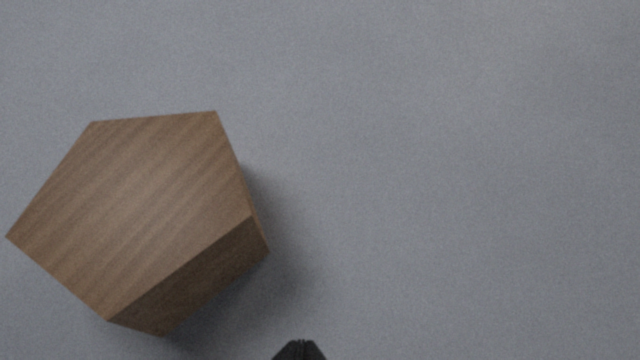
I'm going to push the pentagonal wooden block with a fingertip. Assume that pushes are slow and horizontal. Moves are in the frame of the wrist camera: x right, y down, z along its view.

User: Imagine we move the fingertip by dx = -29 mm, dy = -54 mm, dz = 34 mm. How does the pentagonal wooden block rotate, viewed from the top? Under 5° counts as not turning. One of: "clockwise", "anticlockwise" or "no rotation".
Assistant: anticlockwise
